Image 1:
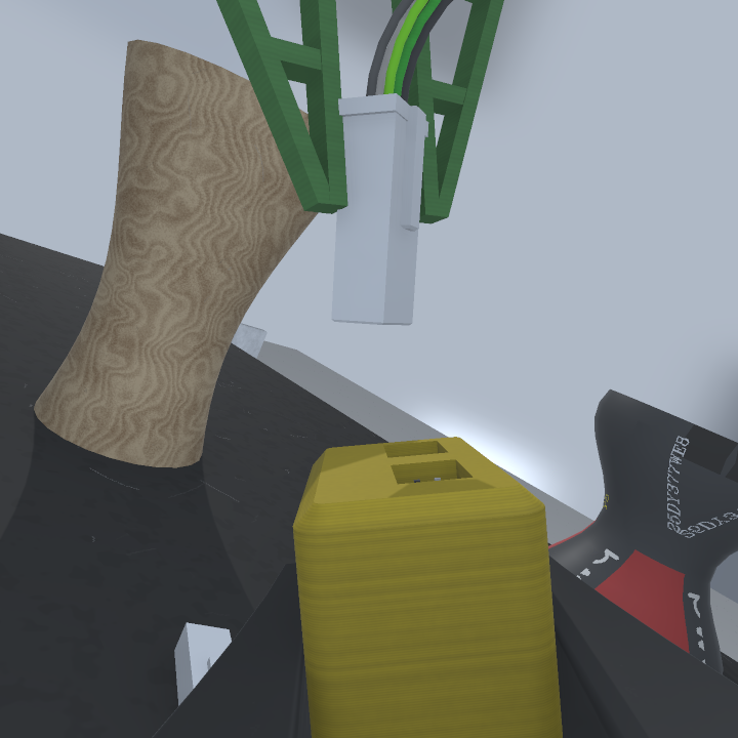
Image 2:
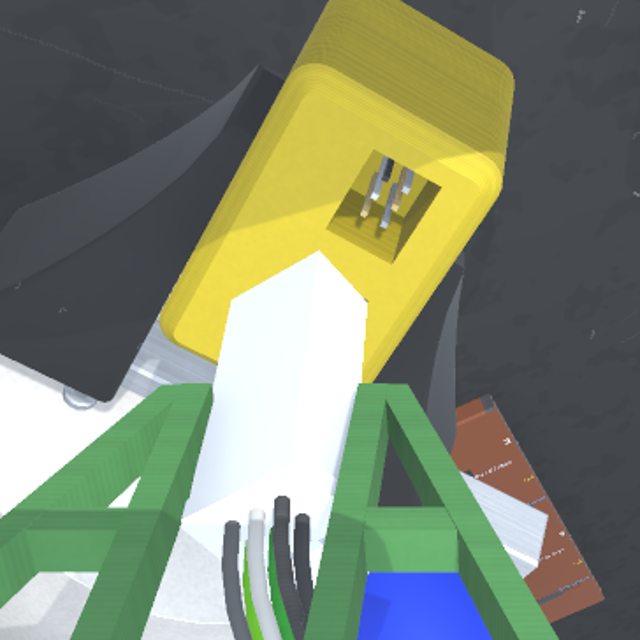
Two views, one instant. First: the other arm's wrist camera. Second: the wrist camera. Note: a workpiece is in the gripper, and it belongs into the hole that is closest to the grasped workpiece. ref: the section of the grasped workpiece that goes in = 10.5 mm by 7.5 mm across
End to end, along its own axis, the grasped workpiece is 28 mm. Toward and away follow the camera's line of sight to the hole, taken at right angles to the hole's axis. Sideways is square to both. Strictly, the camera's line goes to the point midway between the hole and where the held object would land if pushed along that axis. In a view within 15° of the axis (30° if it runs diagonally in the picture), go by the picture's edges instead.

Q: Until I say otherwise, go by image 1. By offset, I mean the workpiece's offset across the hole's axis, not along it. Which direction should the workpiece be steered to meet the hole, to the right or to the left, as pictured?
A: It should be steered to the right.
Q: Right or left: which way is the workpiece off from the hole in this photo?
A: It's off to the left.
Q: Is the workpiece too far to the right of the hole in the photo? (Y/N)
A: N
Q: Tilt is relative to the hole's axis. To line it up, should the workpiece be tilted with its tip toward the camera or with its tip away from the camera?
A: Tilt it 3° with its tip toward the camera.
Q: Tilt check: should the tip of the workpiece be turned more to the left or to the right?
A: right
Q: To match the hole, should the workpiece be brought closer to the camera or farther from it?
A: Farther
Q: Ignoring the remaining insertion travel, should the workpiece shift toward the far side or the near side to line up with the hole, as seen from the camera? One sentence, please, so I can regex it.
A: It should shift toward the far side.
